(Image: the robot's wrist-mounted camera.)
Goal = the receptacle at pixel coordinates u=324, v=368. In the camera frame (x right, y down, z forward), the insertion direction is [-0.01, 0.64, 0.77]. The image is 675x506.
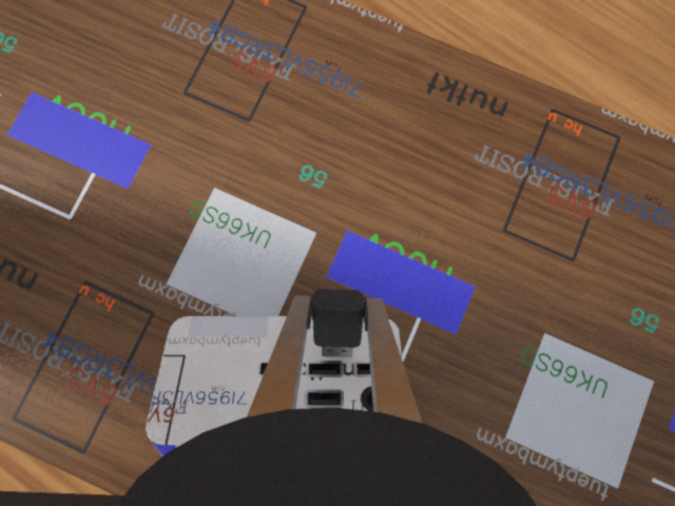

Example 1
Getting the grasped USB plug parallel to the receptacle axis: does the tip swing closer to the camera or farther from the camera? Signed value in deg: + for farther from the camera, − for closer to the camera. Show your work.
Tip at (337, 351)
30 mm back along its center line: (338, 312)
If it were straight, that would be at (338, 308)
The difference has a component of 3.7 px closer to the camera
At about 2.43 px/mm, that's 3.7 / 2.43 = 1.5 mm
Its tail end leans asin(1.5 / 30) = 3° that way, so its tip points farther from the camera
So: -3
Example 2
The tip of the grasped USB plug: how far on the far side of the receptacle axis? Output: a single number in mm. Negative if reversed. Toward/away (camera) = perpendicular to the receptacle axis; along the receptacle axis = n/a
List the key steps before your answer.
Tip at (337, 351), receptacle at (324, 368)
Gap along the axis ≈ 3.6 mm
Pushed straight in, it lands at (337, 356)
Its miss has a component of 12.6 px farther from the camera
Scale that way ≈ 2.3 px/mm
Offset = 12.6 / 2.3 = 5.5 mm
So: 5.5
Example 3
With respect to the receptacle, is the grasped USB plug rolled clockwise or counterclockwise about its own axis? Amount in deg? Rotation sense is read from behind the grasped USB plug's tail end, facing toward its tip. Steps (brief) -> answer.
Across its tip, its midline runs from (321, 351) to (352, 352)
Matched to the receptacle, that would run from (321, 351) to (352, 351)
So it's rolled about 2° clockwise
So: 2° clockwise
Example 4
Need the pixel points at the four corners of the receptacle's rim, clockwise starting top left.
(308, 363), (340, 363), (340, 374), (308, 374)
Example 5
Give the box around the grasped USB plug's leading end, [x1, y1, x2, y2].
[321, 346, 352, 357]
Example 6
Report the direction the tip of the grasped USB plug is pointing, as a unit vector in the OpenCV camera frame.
[-0.01, 0.60, 0.80]
